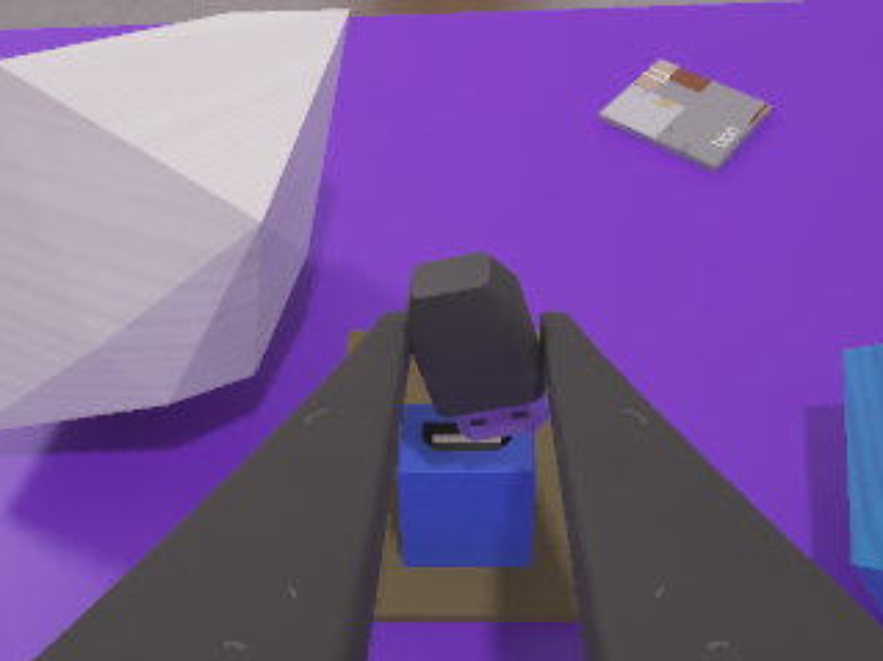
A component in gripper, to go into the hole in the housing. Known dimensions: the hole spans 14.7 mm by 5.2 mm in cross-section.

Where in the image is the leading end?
[505, 424]

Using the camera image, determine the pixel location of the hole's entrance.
[467, 435]

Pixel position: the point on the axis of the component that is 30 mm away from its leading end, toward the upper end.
[453, 281]

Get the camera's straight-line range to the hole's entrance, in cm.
18.3 cm

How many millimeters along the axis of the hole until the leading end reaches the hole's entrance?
12.5 mm

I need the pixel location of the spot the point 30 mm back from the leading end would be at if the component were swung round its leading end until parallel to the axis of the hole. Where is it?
[508, 278]

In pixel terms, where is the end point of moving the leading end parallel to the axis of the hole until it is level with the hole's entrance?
[504, 477]

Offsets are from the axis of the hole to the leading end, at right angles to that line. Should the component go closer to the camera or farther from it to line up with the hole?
Farther

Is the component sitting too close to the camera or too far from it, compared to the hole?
Too close

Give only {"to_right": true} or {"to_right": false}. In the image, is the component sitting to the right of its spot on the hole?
{"to_right": true}

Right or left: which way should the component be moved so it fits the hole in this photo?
left

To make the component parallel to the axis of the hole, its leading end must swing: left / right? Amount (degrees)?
Left, 15 degrees

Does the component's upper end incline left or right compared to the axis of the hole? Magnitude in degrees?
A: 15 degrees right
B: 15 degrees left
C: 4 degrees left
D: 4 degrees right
B

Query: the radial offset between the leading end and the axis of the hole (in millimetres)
9.2 mm
